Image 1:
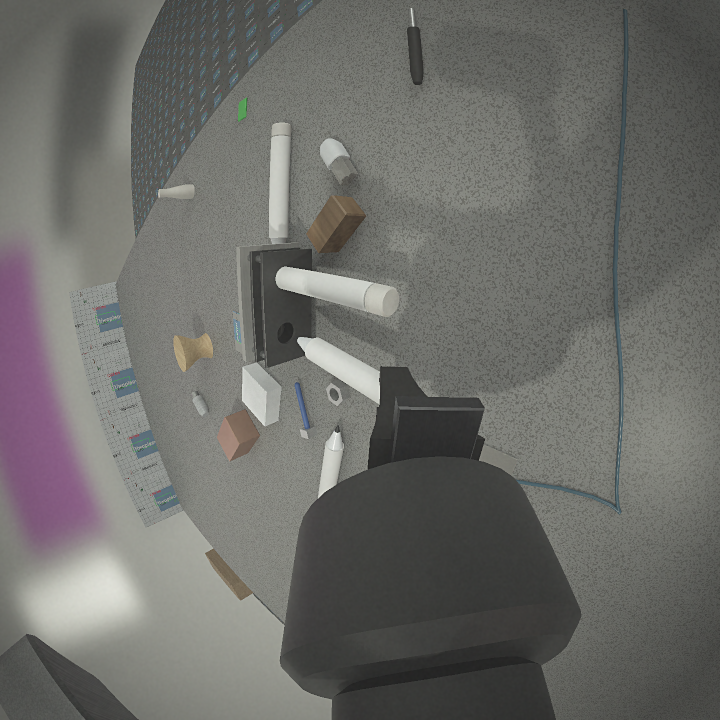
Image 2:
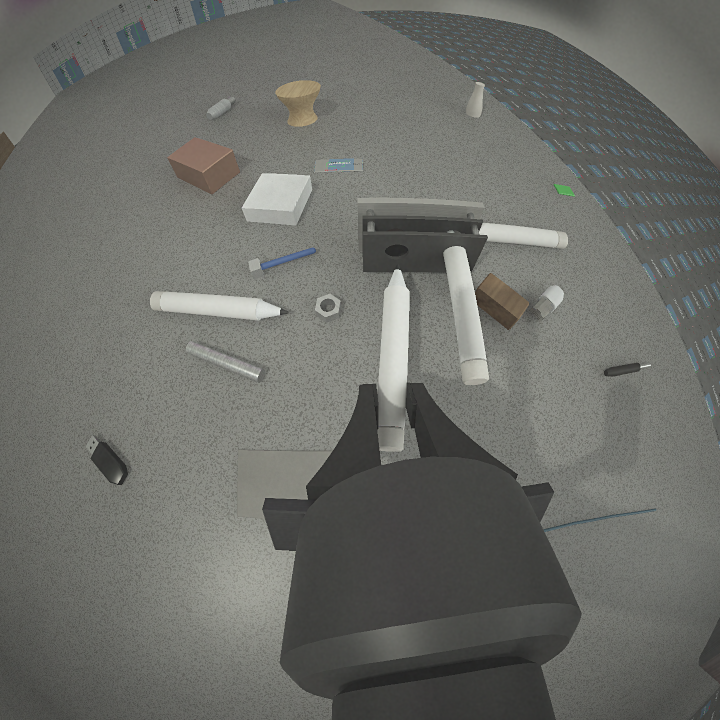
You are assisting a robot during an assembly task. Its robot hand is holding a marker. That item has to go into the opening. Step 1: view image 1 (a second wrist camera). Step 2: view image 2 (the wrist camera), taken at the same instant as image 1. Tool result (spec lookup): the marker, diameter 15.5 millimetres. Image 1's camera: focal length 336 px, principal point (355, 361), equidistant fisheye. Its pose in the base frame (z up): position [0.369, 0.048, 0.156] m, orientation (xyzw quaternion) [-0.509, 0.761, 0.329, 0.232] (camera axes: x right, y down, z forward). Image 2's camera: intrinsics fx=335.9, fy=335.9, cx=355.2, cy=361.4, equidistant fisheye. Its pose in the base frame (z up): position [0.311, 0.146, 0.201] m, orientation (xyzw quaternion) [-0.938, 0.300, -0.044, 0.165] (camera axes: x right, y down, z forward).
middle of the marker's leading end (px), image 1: (295, 337)
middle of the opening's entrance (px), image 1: (286, 333)
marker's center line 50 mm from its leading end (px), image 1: (345, 367)
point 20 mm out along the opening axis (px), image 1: (303, 340)
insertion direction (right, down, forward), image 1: [-0.73, -0.30, 0.62]
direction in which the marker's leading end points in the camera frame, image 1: [-0.71, -0.40, 0.58]
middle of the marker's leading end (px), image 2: (397, 265)
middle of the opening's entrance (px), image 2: (396, 252)
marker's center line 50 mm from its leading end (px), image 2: (395, 335)
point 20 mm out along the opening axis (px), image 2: (399, 277)
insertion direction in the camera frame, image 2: [-0.02, -0.94, 0.34]
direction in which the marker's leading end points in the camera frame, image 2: [0.09, -0.93, 0.35]
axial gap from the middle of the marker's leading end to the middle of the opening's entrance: 10.8 mm
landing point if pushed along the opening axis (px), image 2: (396, 252)
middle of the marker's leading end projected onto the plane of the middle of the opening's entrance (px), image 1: (286, 333)

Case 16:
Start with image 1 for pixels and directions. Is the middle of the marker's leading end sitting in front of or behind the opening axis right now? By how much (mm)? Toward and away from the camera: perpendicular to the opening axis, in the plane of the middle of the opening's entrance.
in front, 0.1 mm

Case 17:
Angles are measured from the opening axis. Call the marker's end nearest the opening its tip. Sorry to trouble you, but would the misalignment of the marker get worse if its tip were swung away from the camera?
No

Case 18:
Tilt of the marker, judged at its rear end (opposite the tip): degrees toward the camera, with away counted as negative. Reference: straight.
-2.3°

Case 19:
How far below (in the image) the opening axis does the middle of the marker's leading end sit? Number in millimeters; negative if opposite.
+0.2
